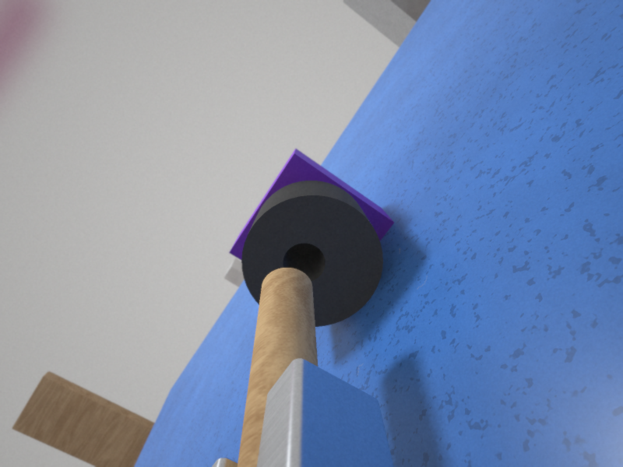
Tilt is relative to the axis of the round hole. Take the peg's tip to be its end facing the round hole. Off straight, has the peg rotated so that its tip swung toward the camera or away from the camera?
Toward the camera
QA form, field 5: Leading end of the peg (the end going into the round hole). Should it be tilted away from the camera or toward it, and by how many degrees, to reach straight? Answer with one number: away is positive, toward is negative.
10.5°
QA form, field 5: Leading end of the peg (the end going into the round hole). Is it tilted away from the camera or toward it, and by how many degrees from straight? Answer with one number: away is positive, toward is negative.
-10.5°
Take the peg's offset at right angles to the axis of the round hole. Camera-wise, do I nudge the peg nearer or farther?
farther
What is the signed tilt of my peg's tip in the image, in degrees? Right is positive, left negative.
-1.7°
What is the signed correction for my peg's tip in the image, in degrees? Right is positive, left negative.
1.7°
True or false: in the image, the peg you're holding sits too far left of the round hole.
True
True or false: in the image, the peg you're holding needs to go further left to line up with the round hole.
False
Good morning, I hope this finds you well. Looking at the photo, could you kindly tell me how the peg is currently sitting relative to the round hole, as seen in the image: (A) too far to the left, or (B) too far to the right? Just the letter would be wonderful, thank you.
A
